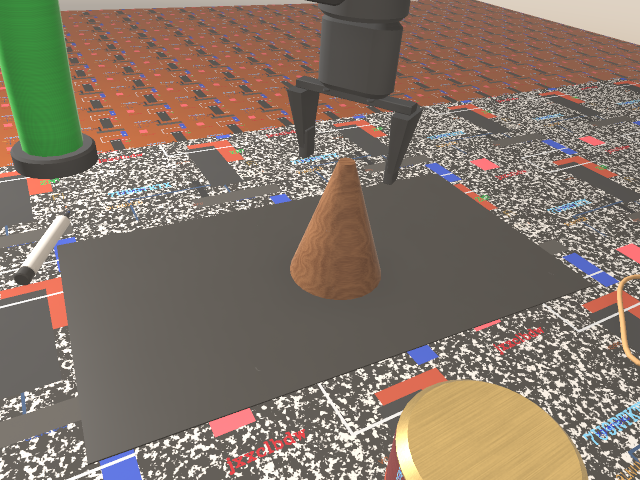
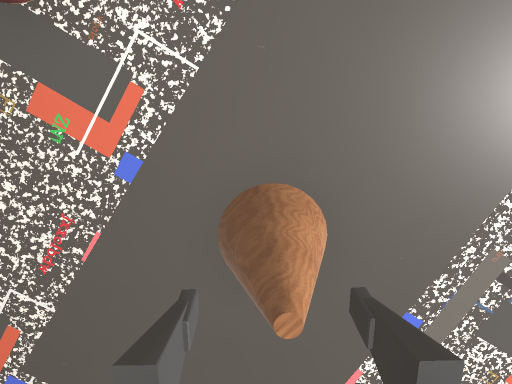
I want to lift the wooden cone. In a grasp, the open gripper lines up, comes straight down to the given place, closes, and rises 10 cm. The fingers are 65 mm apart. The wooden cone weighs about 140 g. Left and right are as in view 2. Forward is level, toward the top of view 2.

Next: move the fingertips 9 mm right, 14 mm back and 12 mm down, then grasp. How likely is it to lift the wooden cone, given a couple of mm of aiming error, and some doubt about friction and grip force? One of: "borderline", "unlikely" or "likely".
likely

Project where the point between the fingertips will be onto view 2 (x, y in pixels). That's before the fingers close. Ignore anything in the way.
(291, 314)
